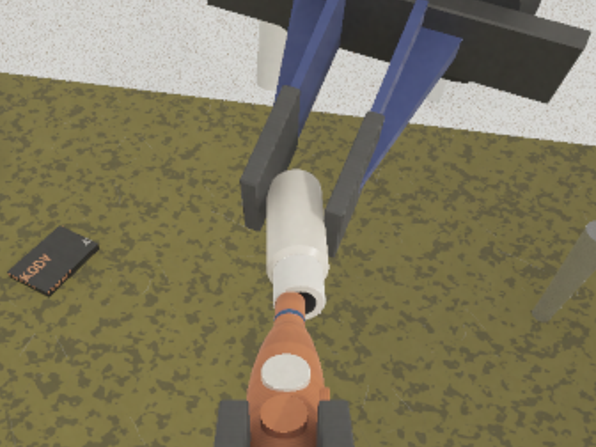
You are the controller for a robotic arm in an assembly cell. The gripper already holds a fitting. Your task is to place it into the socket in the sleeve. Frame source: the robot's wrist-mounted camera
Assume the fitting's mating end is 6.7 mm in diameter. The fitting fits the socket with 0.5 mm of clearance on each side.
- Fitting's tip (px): (290, 302)
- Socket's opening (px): (299, 303)
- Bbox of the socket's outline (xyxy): [283, 292, 315, 315]
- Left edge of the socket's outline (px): (283, 304)
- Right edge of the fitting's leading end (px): (305, 302)
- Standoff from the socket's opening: 3.2 mm
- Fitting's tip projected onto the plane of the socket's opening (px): (289, 292)

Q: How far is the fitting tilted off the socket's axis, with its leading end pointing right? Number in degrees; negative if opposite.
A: 3

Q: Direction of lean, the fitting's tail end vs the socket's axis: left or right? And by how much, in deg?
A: Left, 3 degrees

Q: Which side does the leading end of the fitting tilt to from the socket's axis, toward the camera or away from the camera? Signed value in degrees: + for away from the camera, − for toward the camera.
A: 5

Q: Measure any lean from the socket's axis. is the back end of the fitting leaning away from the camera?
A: no

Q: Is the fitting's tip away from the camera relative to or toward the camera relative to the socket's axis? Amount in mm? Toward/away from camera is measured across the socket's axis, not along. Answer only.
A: Toward, 3.9 mm

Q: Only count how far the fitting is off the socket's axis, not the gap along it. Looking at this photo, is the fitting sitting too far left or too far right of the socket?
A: It's sitting too far left.

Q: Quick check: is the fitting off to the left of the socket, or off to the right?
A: It's off to the left.
